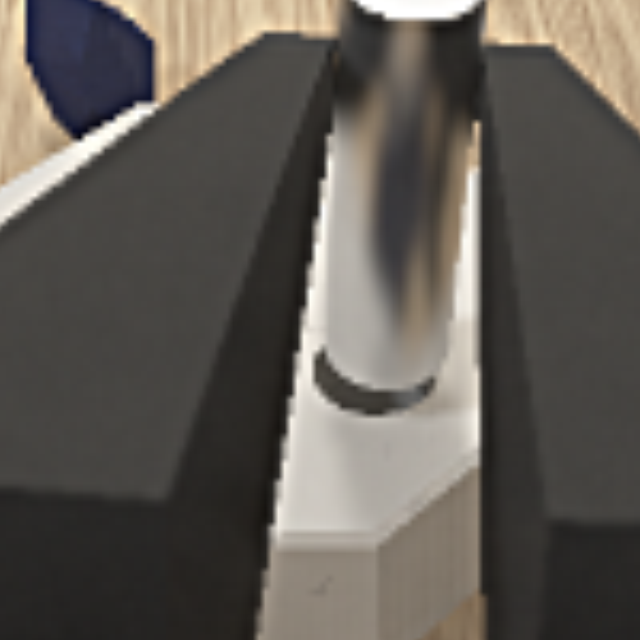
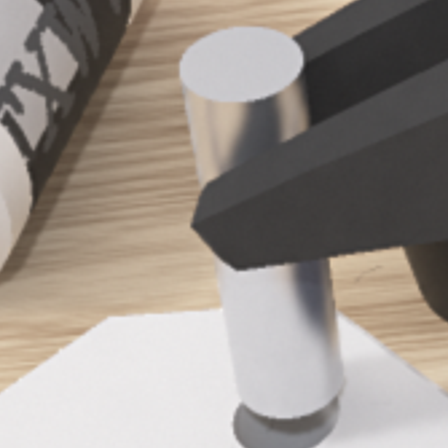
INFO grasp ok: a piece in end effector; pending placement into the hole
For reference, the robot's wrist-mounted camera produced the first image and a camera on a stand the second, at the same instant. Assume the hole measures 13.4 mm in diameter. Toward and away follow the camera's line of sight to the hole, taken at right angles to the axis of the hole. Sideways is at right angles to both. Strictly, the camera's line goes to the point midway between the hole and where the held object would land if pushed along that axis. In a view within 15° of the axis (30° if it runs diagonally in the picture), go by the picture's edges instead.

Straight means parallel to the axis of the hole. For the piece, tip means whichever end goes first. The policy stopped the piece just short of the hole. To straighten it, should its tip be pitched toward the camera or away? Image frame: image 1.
Its tip should be pitched toward the camera.

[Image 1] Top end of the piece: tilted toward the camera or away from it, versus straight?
Toward

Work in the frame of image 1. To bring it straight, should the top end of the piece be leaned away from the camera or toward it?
Lean it 5 degrees away from the camera.

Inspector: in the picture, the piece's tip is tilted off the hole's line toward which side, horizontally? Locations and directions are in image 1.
Left

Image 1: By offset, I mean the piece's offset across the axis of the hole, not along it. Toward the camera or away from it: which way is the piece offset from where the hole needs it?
Toward

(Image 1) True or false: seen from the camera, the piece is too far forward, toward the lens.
True

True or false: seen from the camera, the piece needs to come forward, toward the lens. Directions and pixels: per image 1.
False

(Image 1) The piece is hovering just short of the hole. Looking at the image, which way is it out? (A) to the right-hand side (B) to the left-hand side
A
